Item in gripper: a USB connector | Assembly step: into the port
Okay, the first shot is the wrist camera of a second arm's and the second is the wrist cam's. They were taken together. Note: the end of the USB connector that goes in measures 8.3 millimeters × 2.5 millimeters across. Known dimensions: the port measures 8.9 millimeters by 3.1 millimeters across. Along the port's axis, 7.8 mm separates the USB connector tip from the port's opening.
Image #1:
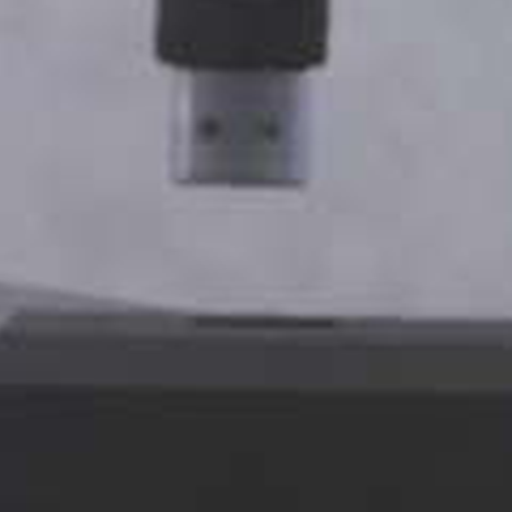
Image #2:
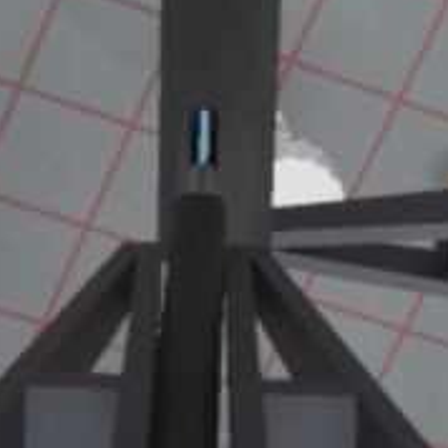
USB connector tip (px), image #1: x=239, y=185
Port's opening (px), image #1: x=264, y=321
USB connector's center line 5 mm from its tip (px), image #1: x=240, y=100
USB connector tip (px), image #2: x=202, y=195
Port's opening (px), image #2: x=204, y=141
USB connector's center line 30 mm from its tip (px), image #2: x=187, y=408
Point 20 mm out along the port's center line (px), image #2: x=202, y=254
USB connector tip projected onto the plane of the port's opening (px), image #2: x=202, y=154
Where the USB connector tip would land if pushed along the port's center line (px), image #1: x=236, y=320
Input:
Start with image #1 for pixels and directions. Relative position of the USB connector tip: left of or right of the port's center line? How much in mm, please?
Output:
Left, 1.7 mm
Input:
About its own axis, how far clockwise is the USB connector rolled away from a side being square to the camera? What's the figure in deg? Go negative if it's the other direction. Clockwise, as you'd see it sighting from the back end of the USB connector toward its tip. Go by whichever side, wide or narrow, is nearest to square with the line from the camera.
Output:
+2
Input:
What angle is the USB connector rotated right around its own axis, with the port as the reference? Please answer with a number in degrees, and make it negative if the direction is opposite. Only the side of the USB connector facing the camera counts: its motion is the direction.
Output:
0
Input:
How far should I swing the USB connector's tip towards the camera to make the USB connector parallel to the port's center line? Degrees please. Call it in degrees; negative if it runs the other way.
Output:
-2
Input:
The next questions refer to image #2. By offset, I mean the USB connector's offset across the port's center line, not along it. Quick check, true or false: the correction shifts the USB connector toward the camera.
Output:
True
